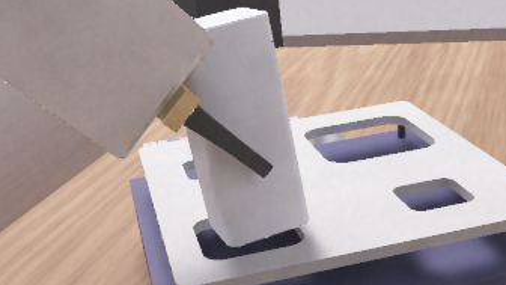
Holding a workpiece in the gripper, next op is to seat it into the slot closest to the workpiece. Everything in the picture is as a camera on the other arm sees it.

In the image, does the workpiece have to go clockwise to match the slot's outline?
Yes.
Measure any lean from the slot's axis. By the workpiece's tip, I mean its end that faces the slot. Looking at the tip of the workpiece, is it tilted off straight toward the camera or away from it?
Toward
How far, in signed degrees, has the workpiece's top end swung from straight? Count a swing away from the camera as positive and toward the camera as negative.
+3°
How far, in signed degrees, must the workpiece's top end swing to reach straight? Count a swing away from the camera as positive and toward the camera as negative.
-3°
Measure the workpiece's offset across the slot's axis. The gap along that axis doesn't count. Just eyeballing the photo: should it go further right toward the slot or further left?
It should go further left.
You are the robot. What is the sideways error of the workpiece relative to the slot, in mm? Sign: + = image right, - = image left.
+5 mm
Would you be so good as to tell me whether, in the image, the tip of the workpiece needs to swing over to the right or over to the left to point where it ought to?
It needs to swing 5° over to the left.
